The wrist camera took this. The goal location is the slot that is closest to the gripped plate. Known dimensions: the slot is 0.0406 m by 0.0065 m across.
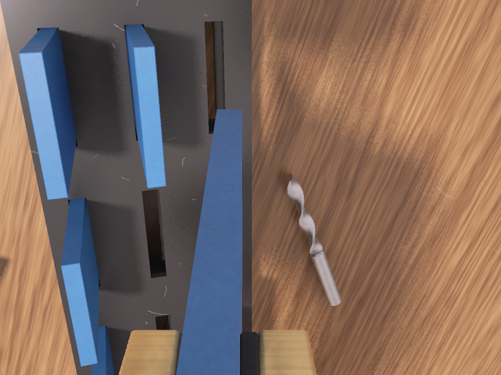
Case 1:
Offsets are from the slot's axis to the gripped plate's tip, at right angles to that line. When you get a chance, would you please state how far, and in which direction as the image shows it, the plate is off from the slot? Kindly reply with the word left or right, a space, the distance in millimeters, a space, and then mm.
left 12 mm
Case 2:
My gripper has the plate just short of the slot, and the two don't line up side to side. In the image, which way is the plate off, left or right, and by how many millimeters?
Left, 12 mm
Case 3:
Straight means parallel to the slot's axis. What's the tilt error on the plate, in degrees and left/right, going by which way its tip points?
15° right
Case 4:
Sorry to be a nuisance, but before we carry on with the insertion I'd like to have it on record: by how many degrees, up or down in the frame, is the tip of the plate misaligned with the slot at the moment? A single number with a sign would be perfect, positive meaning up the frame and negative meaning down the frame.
+3°
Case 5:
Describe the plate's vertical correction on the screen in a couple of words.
Move it up
